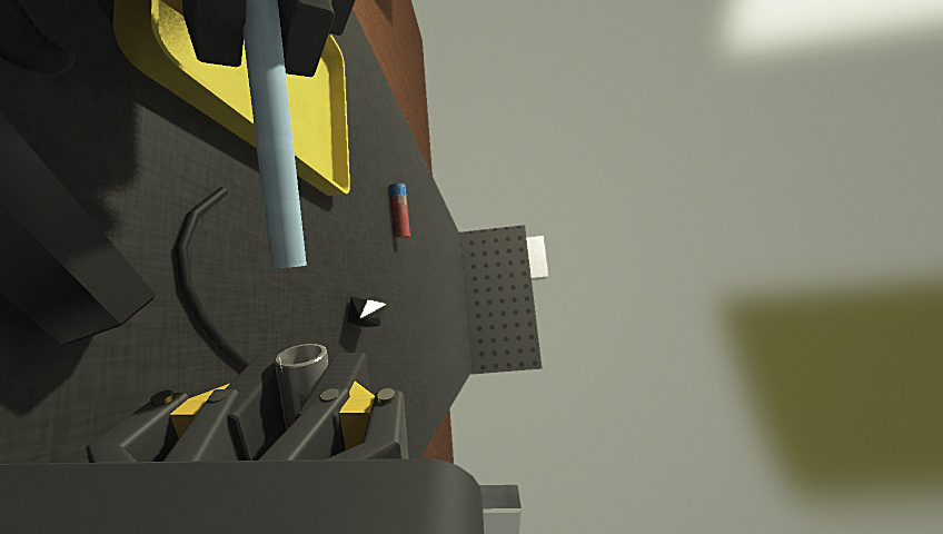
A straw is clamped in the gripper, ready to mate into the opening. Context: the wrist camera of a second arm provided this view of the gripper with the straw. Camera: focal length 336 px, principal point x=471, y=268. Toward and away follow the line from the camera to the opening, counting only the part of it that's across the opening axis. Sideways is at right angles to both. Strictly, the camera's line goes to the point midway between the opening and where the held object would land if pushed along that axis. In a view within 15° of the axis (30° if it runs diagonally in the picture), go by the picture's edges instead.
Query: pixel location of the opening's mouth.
x=301, y=354
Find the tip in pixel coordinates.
x=289, y=266
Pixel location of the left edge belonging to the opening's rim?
x=279, y=358
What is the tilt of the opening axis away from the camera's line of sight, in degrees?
64°
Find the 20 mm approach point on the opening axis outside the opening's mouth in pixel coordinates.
x=292, y=293
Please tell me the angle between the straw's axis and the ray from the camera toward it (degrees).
86°
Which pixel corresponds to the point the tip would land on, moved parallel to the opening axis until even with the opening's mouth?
x=301, y=351
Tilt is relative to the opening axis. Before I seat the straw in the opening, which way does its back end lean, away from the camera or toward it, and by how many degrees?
Away from the camera, by 9 degrees.
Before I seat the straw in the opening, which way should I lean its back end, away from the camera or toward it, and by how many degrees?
Toward the camera, by 9 degrees.
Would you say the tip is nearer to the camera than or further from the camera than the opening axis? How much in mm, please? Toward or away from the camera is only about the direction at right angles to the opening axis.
further, 1.5 mm
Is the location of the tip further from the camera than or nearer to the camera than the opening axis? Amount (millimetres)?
further, 1.5 mm
